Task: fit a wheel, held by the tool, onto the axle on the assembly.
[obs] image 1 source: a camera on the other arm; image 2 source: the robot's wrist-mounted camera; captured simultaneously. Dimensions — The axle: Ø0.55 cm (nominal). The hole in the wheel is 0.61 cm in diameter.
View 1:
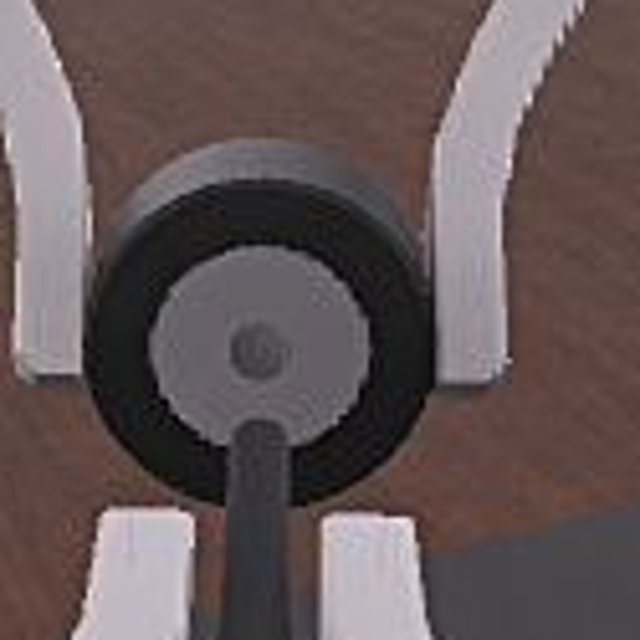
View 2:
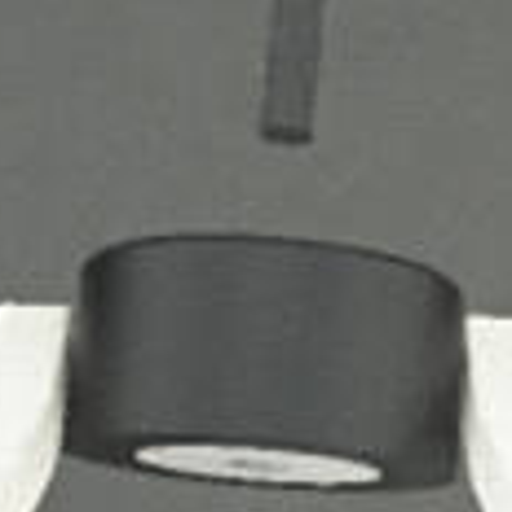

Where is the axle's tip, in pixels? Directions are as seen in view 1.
[259, 445]
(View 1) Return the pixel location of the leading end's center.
[260, 351]
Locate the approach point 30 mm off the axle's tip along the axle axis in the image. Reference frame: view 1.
[262, 322]
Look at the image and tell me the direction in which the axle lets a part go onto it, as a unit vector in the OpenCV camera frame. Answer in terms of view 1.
[0.00, 0.34, -0.94]
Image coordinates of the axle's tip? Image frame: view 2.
[285, 136]
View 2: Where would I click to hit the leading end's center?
[273, 280]
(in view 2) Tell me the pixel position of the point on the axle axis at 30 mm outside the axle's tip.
[256, 450]
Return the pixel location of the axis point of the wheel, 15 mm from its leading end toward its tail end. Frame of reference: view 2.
[259, 447]
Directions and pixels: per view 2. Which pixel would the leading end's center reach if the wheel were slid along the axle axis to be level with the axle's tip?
[288, 125]
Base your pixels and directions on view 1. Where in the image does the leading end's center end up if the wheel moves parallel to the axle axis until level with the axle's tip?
[258, 416]
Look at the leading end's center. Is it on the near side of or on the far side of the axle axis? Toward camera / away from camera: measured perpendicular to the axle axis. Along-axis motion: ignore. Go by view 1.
near side
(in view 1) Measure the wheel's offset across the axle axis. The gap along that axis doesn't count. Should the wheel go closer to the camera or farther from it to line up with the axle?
Farther
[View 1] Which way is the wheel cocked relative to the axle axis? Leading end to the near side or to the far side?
near side
